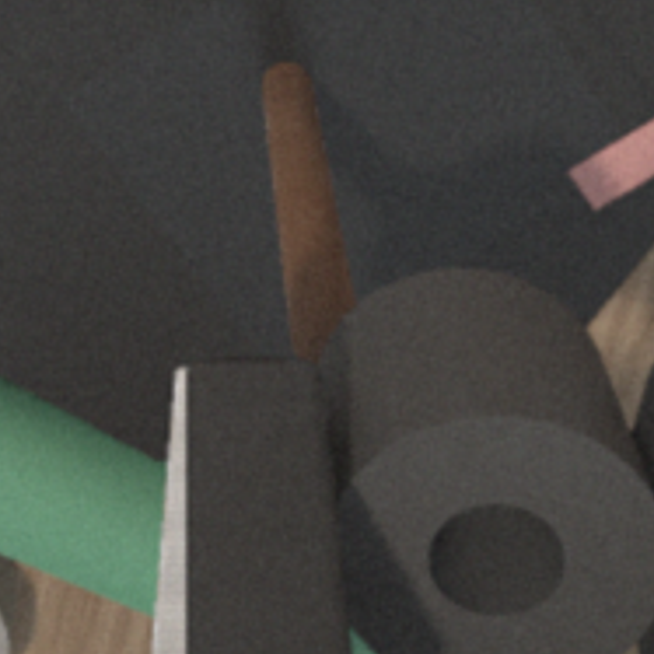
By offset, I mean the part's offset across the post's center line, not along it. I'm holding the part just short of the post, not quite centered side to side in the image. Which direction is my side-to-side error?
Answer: Rightward.
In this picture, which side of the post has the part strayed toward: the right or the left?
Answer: It has strayed toward the right.
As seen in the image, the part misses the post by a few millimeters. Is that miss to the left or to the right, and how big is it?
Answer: To the right, 10 mm
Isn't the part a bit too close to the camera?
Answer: Yes
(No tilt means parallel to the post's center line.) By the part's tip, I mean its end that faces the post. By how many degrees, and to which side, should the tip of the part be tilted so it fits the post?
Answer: 3.1° to the left
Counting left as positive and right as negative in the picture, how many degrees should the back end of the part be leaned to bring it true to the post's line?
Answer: -3.1°
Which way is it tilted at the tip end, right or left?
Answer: right
